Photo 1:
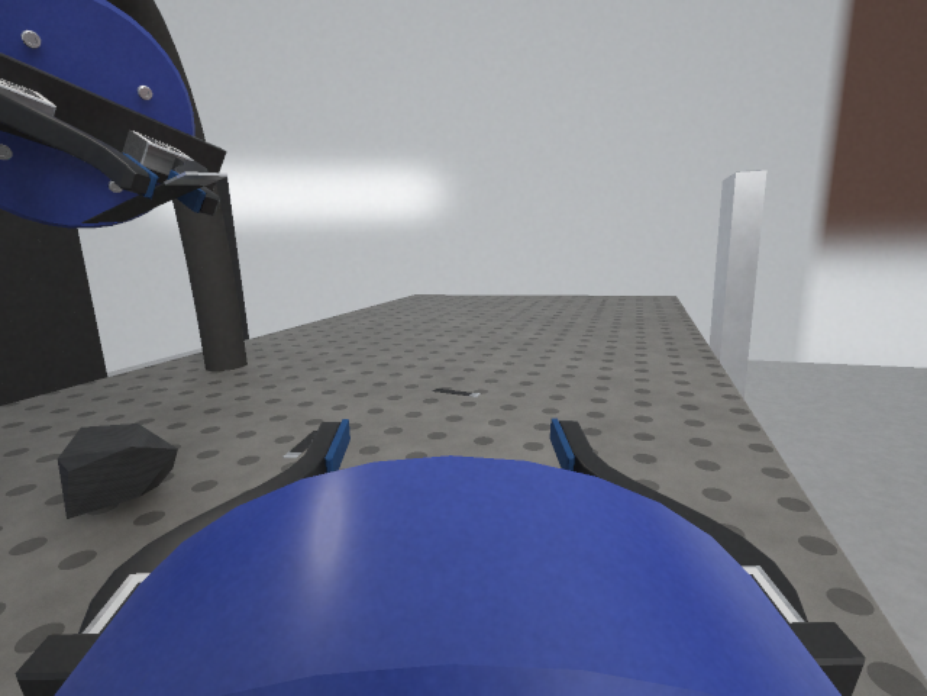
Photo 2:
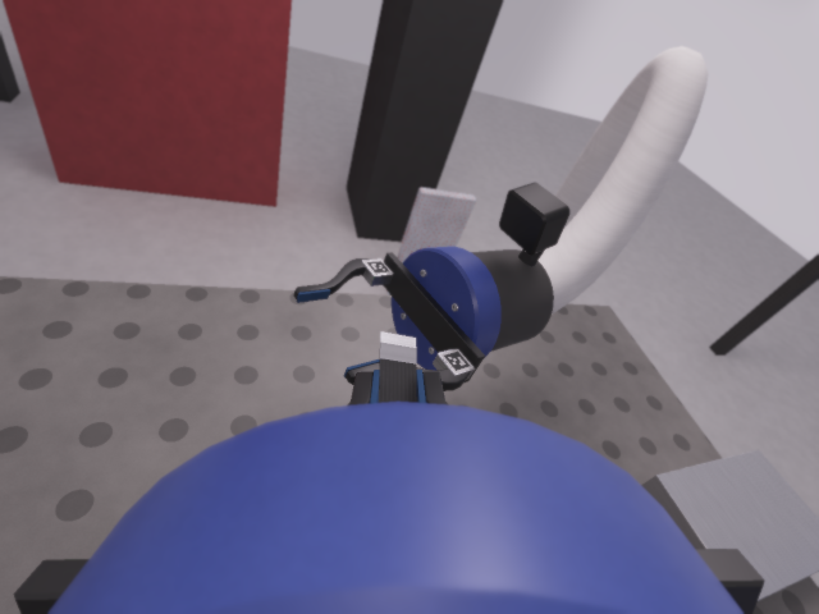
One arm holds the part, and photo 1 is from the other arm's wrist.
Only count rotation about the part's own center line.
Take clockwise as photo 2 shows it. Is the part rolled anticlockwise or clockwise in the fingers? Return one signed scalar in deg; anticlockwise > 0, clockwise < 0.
-19
